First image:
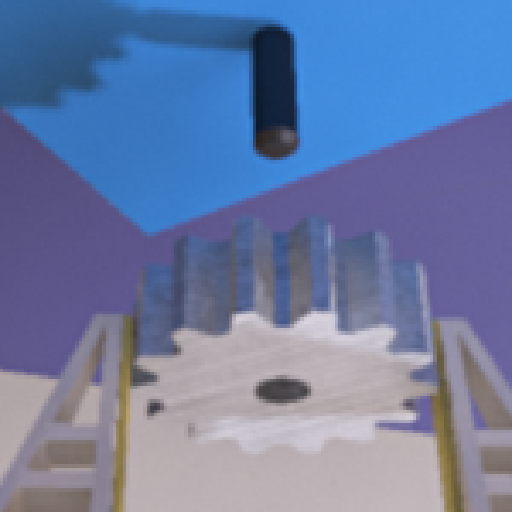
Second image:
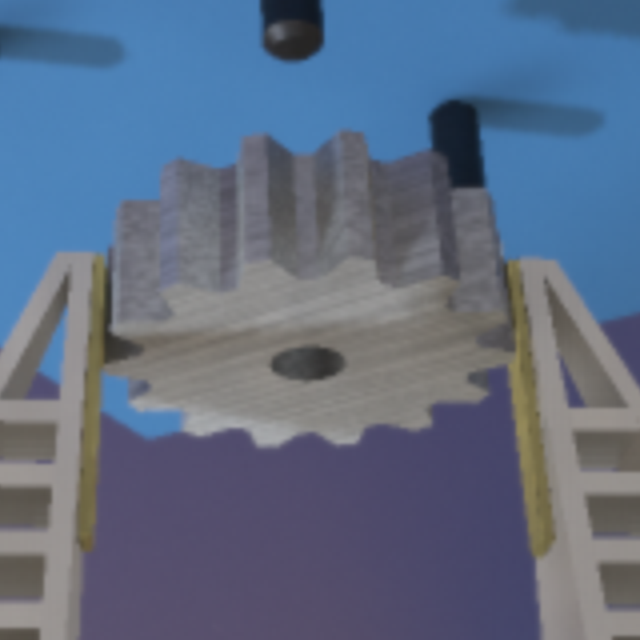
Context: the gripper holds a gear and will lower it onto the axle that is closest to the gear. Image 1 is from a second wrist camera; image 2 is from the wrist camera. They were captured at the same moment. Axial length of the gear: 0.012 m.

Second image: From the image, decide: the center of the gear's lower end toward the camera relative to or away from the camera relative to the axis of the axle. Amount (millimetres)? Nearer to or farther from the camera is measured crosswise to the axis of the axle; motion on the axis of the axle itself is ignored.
toward, 0.6 mm

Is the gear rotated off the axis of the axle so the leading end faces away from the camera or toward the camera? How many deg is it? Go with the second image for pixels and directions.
0°
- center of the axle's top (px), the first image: (276, 150)
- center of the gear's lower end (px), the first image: (280, 302)
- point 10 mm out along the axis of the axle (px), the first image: (278, 208)
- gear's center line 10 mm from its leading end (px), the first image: (281, 372)
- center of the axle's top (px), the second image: (293, 49)
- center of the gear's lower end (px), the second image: (302, 246)
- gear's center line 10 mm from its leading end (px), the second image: (307, 339)
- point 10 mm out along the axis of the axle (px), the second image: (296, 126)
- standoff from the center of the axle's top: 24.5 mm
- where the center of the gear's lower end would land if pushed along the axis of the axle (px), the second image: (295, 46)
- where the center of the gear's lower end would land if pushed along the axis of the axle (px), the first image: (274, 153)
